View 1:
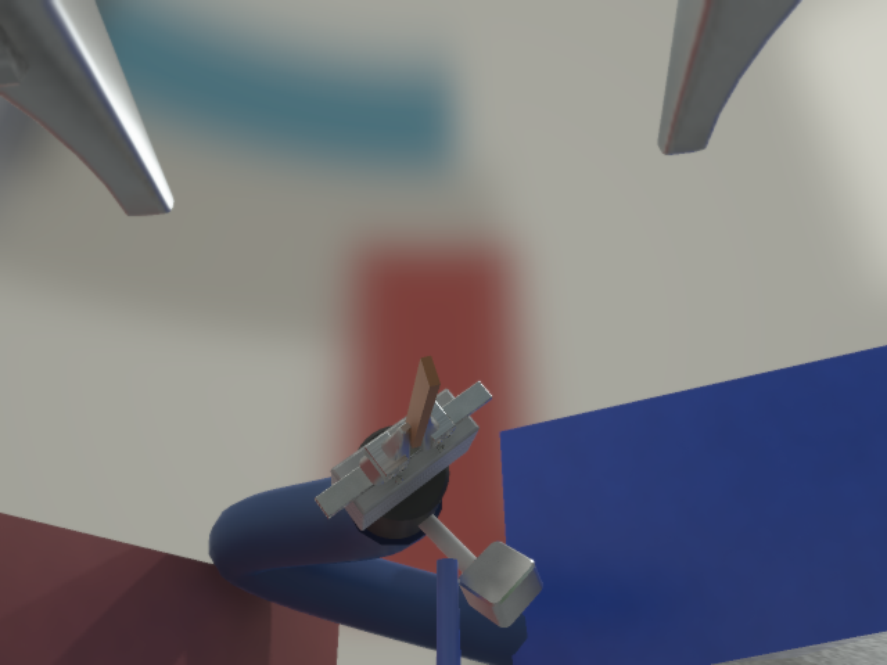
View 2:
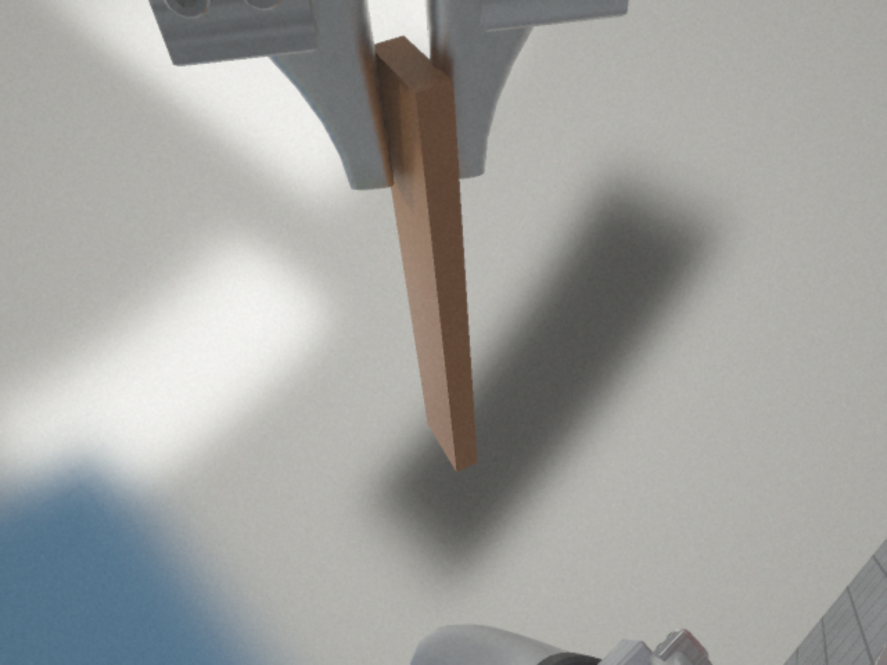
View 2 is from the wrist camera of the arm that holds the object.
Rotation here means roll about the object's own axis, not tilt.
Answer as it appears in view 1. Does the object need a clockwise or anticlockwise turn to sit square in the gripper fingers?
Anticlockwise
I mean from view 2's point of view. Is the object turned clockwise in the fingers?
No
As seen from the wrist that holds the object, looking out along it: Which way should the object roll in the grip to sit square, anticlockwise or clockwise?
Clockwise
